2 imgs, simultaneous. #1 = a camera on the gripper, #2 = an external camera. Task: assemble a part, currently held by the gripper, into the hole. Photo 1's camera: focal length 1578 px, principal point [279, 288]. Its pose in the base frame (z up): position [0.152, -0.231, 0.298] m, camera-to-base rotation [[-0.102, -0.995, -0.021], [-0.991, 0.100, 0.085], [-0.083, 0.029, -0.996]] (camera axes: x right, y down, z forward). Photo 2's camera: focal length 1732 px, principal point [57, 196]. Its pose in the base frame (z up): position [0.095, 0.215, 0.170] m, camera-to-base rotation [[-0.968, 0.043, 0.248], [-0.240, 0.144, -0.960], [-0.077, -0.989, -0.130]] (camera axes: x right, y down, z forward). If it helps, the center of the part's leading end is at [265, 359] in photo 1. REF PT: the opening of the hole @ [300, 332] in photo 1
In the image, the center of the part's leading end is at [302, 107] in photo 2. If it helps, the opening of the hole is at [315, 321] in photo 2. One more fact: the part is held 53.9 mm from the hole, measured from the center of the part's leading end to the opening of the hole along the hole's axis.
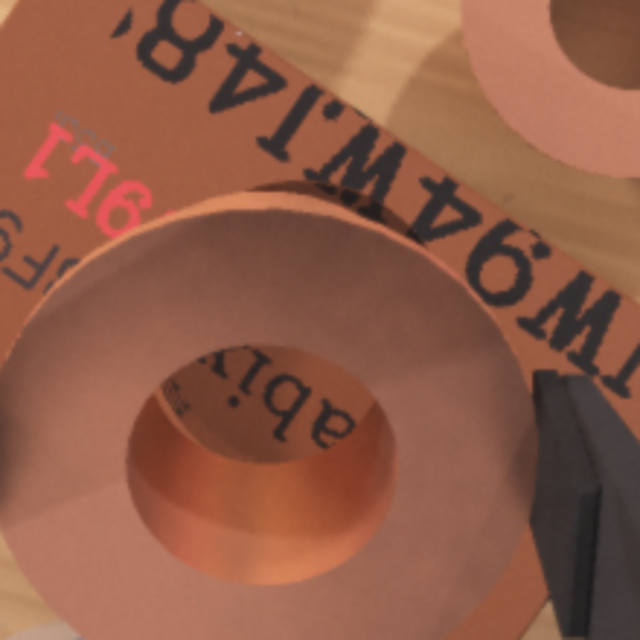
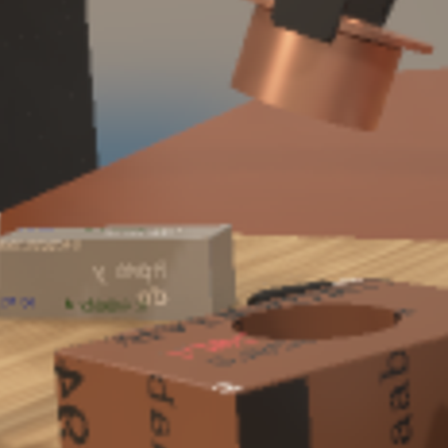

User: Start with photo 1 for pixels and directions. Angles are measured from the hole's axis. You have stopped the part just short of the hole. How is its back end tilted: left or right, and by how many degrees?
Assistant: Right, 4°
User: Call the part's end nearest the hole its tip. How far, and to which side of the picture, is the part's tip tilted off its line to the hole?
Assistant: 4° to the left
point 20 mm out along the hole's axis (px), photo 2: [311, 242]
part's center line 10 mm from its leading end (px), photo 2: [315, 69]
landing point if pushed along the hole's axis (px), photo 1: [300, 331]
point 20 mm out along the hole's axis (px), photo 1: [289, 341]
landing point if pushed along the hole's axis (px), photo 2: [315, 321]
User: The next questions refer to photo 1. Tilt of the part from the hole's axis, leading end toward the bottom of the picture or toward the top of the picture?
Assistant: up
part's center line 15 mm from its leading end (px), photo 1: [263, 424]
